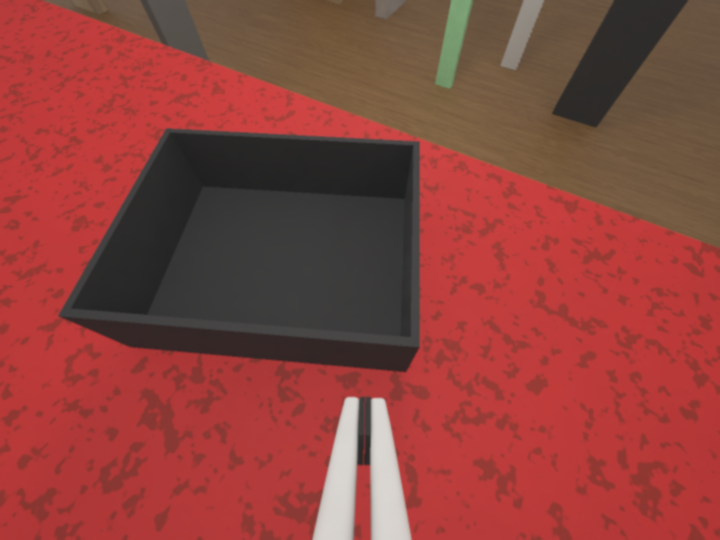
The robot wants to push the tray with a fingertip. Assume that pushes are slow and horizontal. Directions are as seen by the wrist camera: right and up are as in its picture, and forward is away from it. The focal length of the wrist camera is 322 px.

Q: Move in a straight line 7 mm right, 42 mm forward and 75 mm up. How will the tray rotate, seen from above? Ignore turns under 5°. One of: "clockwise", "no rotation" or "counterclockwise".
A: counterclockwise
